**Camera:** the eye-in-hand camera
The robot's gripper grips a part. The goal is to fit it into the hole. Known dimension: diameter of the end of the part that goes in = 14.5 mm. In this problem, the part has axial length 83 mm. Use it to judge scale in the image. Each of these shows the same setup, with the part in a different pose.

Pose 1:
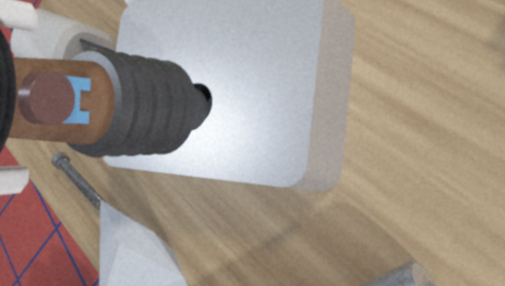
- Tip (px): (191, 109)
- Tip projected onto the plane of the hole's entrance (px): (193, 110)
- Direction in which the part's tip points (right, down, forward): [0.57, 0.02, 0.82]

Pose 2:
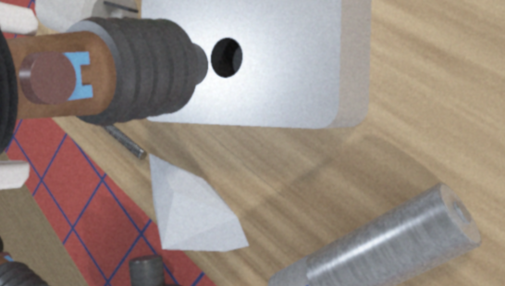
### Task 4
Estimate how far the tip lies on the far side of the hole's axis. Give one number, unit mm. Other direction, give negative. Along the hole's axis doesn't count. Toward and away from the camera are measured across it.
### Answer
+0.8
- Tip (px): (192, 64)
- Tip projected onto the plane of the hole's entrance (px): (223, 68)
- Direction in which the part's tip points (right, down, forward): [0.58, -0.14, 0.80]

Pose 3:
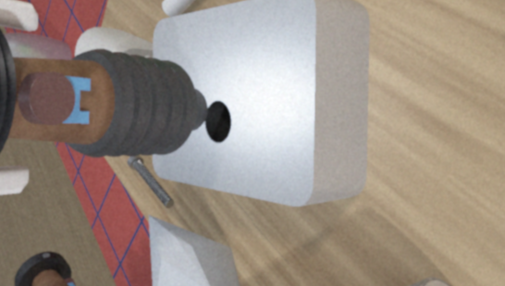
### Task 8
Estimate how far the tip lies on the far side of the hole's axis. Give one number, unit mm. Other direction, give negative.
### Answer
+0.4
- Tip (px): (191, 109)
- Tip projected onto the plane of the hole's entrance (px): (216, 109)
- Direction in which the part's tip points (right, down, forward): [0.57, 0.02, 0.82]

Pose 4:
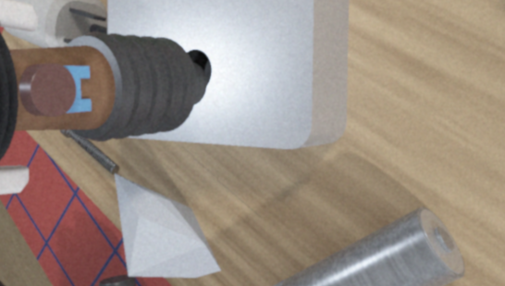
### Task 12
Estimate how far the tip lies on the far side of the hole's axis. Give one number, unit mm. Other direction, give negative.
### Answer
+0.4
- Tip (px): (190, 83)
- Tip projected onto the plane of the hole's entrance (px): (192, 84)
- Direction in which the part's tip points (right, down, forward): [0.57, -0.08, 0.82]

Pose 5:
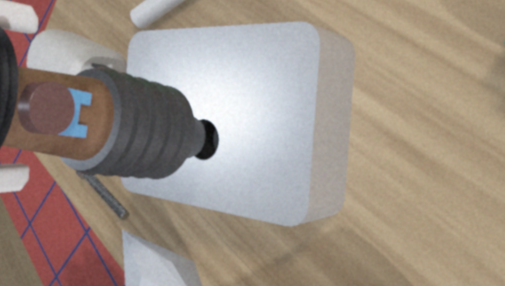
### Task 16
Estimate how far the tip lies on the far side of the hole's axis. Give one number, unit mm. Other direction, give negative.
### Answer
-2.7
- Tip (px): (188, 137)
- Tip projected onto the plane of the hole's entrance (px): (208, 137)
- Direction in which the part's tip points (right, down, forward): [0.56, 0.14, 0.82]

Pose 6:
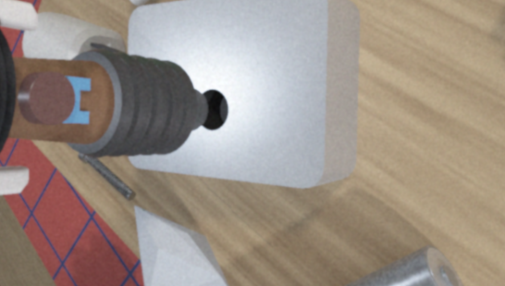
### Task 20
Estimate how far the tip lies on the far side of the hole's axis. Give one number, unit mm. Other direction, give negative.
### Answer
-0.1
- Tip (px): (191, 109)
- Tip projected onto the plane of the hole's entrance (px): (212, 109)
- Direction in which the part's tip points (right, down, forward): [0.57, 0.02, 0.82]

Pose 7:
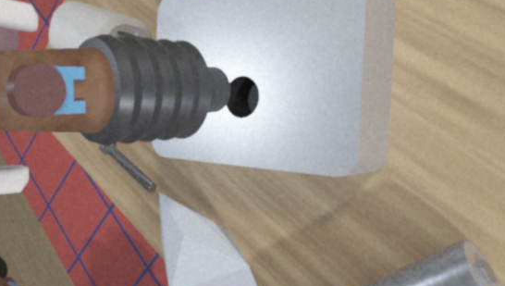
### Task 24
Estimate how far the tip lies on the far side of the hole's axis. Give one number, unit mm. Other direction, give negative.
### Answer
-1.2
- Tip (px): (215, 89)
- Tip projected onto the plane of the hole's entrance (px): (245, 93)
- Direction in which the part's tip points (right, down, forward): [0.71, -0.05, 0.70]

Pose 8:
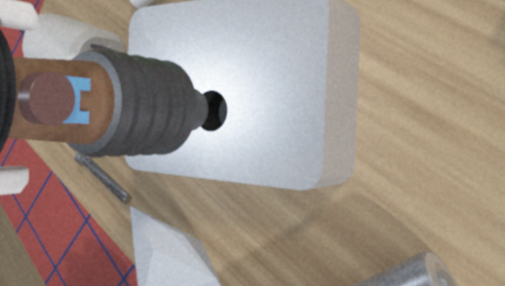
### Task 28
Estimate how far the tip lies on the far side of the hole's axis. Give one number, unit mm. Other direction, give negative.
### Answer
0.0
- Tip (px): (191, 109)
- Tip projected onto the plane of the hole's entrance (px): (210, 110)
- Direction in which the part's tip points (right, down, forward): [0.57, 0.02, 0.82]
